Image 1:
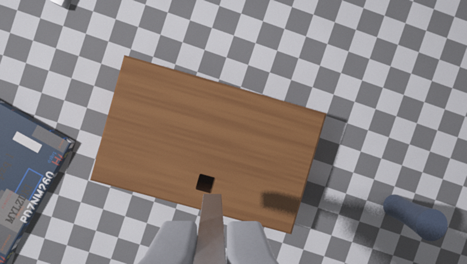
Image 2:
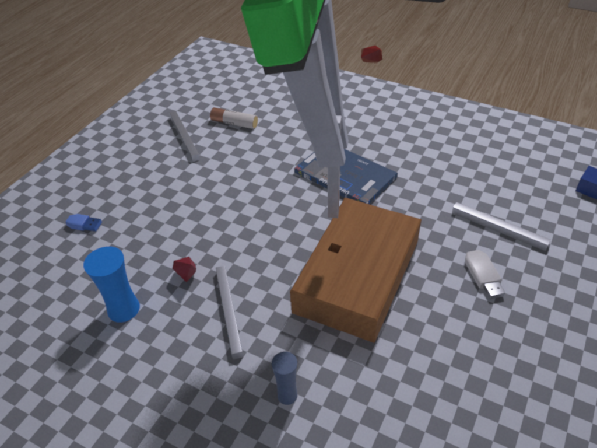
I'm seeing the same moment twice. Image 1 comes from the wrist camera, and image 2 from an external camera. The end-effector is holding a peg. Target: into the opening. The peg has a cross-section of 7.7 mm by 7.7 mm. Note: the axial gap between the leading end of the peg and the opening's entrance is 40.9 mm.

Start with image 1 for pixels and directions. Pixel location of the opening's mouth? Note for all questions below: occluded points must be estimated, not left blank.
[205, 183]
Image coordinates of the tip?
[212, 202]
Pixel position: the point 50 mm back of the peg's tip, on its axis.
[211, 240]
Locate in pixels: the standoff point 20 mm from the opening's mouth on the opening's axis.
[204, 191]
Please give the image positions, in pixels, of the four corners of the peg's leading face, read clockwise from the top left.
[203, 193], [221, 193], [221, 211], [203, 211]
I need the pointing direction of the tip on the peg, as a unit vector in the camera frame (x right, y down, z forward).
[-0.04, -0.05, 1.00]
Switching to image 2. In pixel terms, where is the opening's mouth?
[334, 248]
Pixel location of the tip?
[333, 214]
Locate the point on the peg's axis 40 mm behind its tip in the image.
[334, 172]
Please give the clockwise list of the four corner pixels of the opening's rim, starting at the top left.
[331, 242], [341, 245], [337, 253], [327, 250]
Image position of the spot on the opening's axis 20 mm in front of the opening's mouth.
[334, 230]
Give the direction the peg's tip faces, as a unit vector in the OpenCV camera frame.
[0.03, 0.70, 0.71]
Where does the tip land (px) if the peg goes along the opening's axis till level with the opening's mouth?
[332, 251]
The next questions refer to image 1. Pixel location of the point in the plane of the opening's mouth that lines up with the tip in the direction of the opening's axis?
[212, 185]
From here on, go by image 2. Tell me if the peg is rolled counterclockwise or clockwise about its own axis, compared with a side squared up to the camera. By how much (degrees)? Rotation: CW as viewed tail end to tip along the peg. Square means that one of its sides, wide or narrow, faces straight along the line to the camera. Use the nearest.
Unclear from this view: probably between 20° clockwise and 12° counterclockwise. A closer look or another angle would help.
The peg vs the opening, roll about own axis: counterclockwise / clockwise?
counterclockwise
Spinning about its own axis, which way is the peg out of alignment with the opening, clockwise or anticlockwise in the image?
It's out anticlockwise.
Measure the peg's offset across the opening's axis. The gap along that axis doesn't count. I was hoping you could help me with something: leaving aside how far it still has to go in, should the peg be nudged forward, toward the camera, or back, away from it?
back
